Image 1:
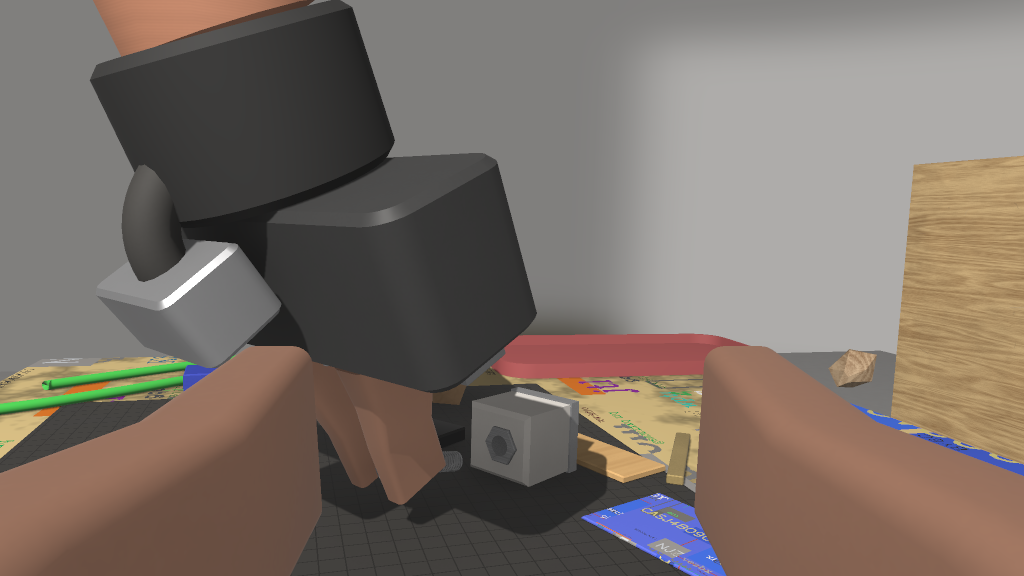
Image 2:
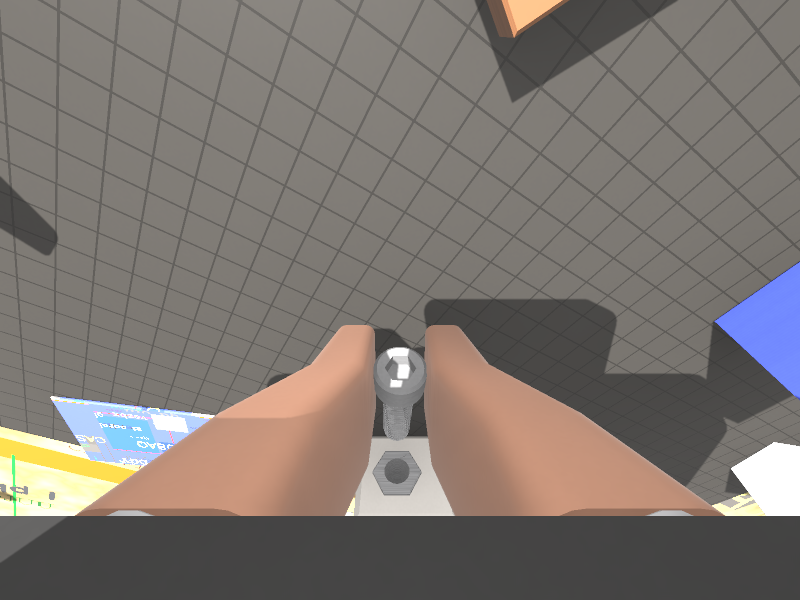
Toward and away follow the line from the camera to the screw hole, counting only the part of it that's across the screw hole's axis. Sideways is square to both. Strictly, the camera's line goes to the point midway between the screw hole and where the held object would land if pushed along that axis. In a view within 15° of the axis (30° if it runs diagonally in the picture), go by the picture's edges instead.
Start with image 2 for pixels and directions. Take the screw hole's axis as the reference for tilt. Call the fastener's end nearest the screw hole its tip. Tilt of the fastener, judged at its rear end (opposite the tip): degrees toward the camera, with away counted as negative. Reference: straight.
11°
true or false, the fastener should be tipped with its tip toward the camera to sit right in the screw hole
true
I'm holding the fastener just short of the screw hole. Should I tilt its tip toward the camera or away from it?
Toward the camera.
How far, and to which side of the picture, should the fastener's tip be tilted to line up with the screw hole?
2° to the right
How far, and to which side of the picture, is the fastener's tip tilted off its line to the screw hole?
2° to the left
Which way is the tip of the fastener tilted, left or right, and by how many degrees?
Left, 2 degrees
